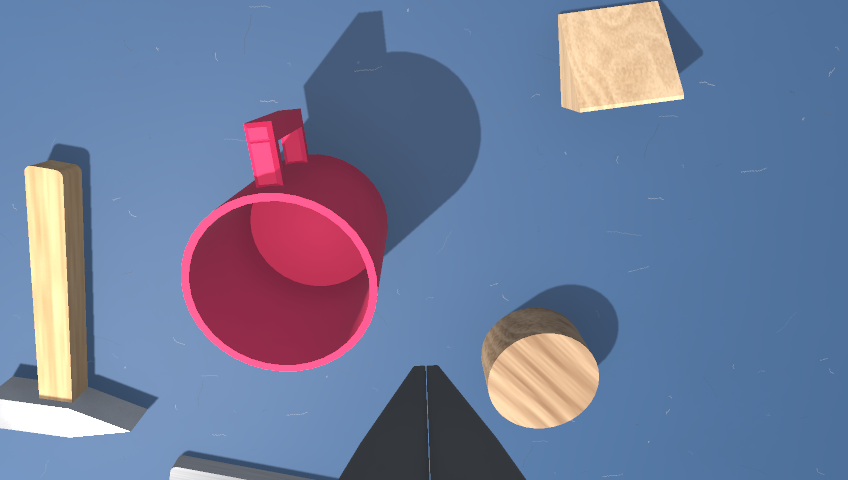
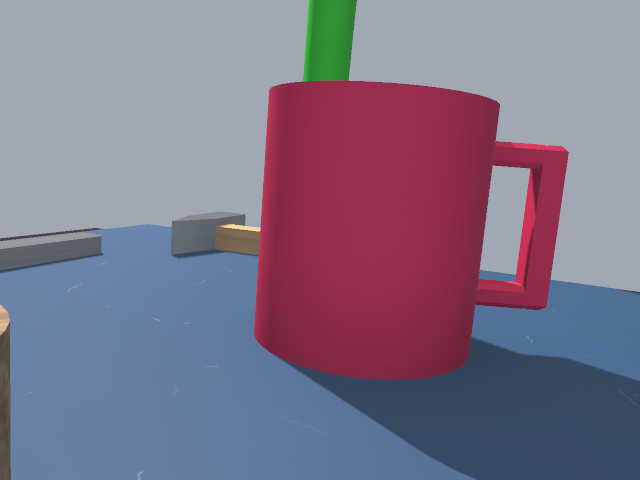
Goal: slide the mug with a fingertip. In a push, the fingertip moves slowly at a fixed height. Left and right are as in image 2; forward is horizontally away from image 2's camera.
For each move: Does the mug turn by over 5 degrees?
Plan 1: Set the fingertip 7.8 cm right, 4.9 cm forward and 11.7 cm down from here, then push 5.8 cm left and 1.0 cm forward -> No
